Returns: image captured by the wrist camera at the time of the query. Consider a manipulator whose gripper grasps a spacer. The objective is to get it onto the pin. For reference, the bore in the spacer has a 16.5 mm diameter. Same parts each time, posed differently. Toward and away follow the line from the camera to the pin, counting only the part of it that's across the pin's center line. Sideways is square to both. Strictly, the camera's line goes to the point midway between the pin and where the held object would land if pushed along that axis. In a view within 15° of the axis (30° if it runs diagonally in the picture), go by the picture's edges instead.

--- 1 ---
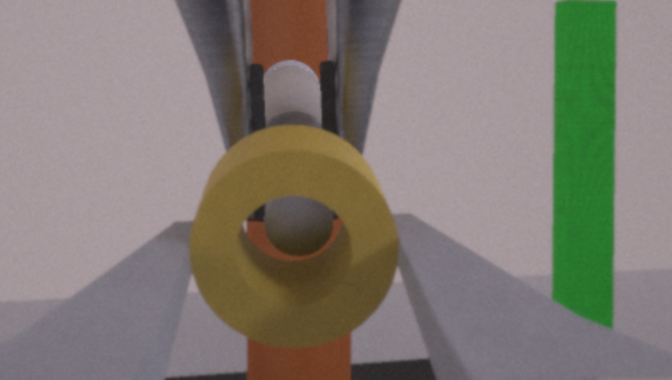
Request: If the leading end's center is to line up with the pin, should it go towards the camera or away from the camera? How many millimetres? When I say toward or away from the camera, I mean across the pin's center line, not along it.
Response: 1.9 mm away
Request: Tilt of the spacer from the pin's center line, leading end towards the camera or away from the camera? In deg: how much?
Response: 0°

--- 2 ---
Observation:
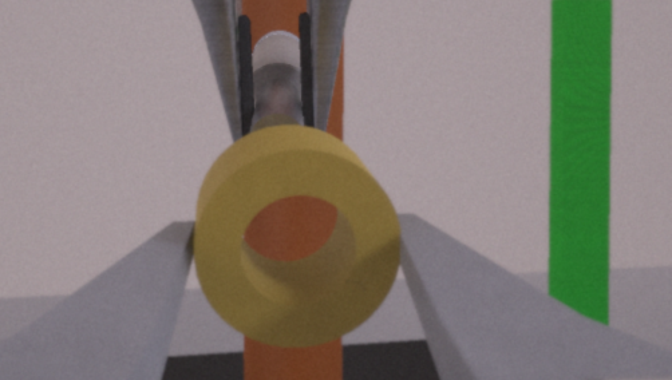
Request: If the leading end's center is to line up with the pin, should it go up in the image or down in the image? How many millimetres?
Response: 5.0 mm up
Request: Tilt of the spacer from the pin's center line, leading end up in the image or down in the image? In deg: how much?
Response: 0°

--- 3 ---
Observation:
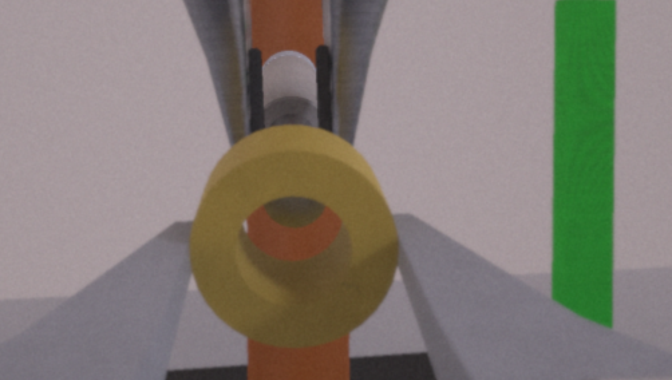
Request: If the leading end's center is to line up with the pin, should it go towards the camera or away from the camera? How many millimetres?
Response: 0.0 mm
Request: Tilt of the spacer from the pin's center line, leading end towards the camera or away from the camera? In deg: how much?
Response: 0°

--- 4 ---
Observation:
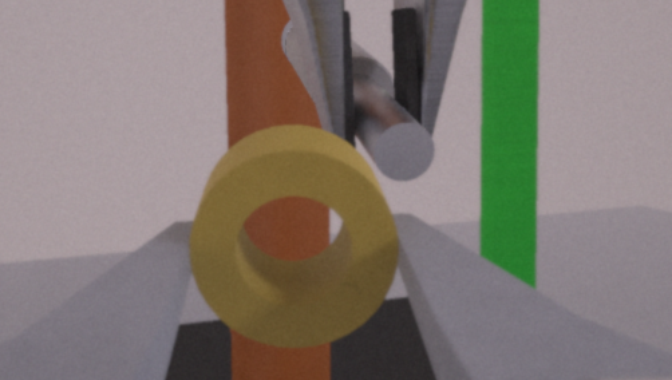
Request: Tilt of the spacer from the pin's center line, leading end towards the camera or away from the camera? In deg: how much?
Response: 6° away

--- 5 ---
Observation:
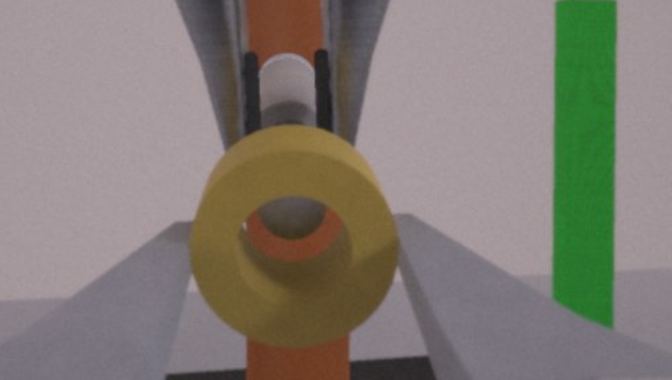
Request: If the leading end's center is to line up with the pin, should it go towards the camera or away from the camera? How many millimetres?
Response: 0.0 mm
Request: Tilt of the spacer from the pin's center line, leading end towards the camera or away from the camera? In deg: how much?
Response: 0°

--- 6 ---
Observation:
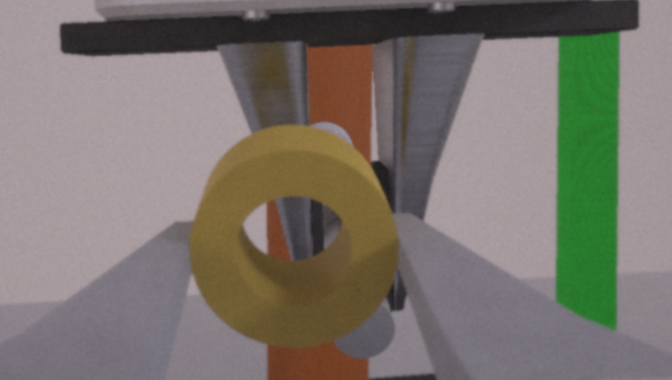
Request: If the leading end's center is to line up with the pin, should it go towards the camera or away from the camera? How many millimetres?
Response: 25.9 mm away
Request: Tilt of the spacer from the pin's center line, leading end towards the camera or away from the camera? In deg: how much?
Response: 0°

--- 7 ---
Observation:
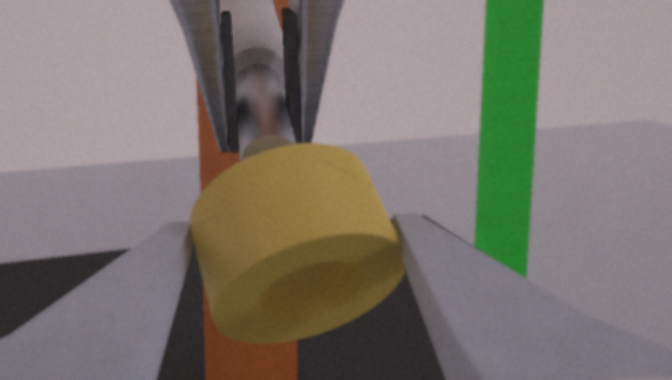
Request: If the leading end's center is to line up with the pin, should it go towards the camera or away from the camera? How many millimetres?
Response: 4.3 mm away
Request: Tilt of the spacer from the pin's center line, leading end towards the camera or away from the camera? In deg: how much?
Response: 28° towards
